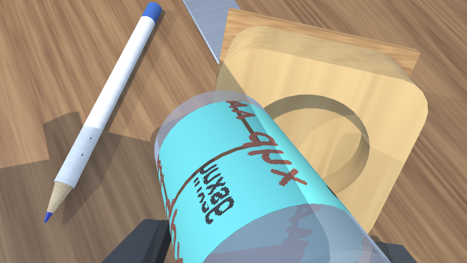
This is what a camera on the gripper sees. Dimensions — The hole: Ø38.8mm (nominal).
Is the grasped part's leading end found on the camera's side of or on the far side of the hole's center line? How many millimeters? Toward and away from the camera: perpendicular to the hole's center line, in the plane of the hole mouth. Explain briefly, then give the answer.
Leading end at [213, 140], hole at [304, 151]
Gap along the axis ≈ 11.3 mm
Pushed straight in, it lands at [219, 120]
Its miss has a component of 25.2 px towards the camera
Scale that way ≈ 2.83 px/mm
Offset = 25.2 / 2.83 = 8.9 mm
Answer: camera's side, 8.9 mm
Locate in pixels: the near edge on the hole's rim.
[311, 94]
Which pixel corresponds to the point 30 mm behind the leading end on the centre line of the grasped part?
[252, 220]
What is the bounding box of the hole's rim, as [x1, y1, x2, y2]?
[241, 94, 369, 200]
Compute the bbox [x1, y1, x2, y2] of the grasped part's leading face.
[161, 94, 261, 182]
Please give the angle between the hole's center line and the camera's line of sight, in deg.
34°
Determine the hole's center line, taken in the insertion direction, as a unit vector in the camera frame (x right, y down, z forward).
[0.08, -0.44, 0.90]
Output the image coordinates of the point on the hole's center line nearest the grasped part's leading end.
[307, 174]
